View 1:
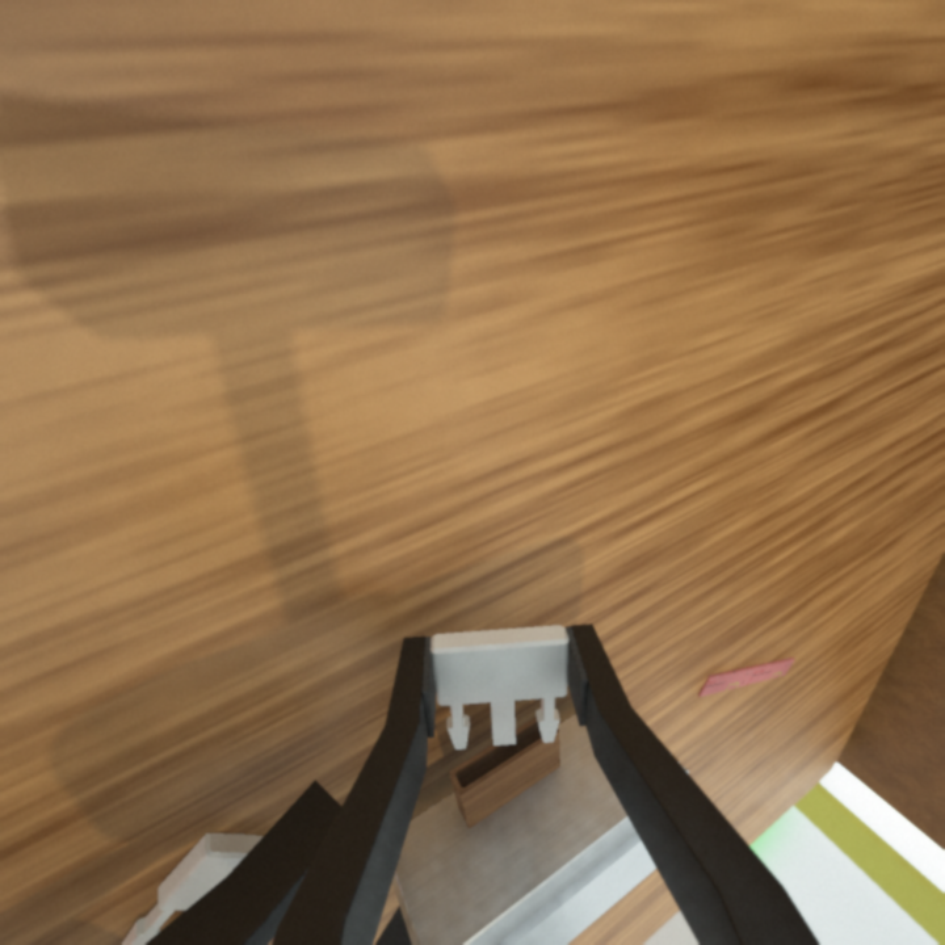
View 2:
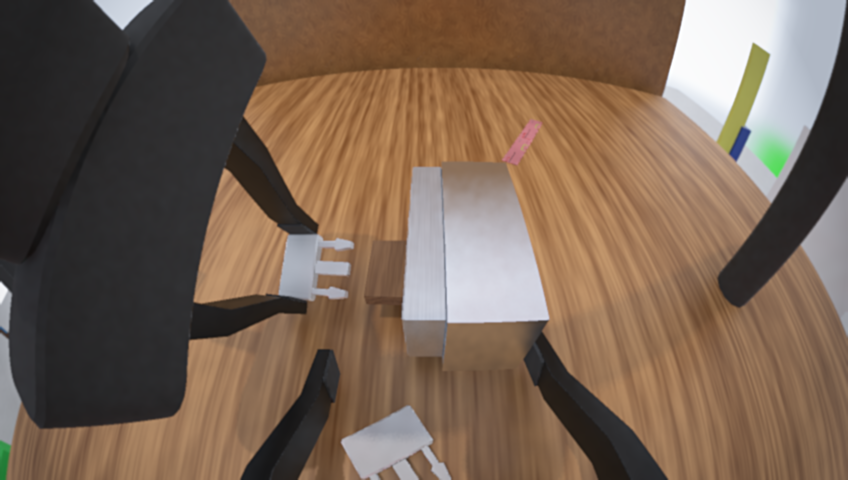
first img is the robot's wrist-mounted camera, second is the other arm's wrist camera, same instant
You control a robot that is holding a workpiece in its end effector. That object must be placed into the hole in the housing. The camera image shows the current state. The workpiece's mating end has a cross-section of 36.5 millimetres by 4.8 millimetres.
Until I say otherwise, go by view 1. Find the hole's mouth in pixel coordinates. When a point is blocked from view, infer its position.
(505, 751)
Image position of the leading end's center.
(503, 739)
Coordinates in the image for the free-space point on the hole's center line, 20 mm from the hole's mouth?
(500, 717)
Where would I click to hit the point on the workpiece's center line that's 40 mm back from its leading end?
(499, 648)
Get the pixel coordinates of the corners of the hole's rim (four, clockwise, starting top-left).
(454, 773), (544, 716), (554, 729), (462, 789)
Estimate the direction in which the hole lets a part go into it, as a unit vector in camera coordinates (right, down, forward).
[0.11, 0.85, 0.52]
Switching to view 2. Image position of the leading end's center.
(349, 269)
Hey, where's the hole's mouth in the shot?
(369, 270)
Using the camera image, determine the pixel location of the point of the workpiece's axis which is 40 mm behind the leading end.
(291, 266)
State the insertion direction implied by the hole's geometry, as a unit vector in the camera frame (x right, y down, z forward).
[1.00, 0.00, -0.05]
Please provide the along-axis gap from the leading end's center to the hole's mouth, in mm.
12 mm
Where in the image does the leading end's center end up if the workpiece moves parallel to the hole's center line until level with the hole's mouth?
(368, 269)
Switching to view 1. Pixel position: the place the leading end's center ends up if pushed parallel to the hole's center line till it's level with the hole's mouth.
(506, 758)
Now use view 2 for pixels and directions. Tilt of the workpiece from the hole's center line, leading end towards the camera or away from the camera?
Towards
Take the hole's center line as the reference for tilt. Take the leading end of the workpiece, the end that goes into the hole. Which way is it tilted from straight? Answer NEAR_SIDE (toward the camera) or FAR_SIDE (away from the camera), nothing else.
NEAR_SIDE
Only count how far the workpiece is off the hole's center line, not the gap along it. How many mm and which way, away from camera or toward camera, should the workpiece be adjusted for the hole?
2 mm away from the camera.
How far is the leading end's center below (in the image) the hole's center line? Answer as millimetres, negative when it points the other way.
-1
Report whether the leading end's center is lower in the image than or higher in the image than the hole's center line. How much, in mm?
Higher, 1 mm
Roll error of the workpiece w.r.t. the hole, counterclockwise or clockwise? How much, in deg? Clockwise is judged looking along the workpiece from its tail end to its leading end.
Clockwise, 26 degrees
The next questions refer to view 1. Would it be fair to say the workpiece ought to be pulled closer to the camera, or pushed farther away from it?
pushed
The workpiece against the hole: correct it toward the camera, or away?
away
